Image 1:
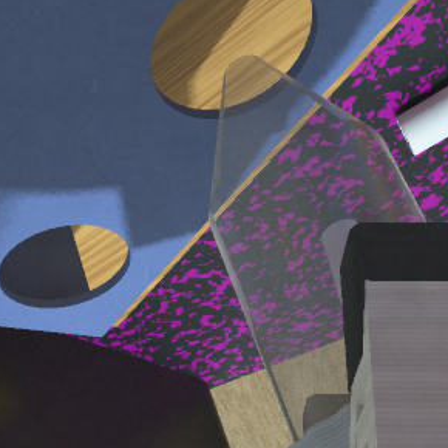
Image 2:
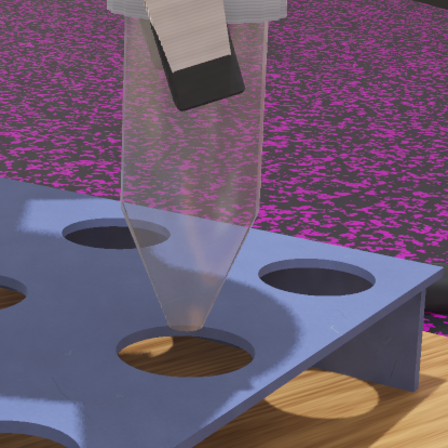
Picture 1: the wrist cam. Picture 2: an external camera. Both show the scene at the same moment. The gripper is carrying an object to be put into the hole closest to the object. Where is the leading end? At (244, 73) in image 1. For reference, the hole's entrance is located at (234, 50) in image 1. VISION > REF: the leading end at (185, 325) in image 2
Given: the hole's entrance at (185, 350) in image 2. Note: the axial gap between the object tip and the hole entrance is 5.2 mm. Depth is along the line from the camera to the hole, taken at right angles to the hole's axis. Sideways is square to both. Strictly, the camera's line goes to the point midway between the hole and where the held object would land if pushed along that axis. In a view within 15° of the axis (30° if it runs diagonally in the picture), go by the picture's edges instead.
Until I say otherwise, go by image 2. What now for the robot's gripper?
It's lined up and straight, so guide it straight in.

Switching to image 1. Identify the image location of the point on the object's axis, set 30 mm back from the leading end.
(311, 220)

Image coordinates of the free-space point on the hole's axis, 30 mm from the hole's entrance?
(299, 193)

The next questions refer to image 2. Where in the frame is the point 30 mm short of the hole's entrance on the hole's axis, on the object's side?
(190, 206)

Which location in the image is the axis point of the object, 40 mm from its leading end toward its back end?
(192, 130)

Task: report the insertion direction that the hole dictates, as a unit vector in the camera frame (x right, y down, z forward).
[-0.04, 0.97, 0.23]

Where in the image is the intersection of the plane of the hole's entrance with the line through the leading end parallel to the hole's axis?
(184, 349)

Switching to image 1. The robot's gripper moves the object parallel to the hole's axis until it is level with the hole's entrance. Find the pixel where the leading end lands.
(233, 50)
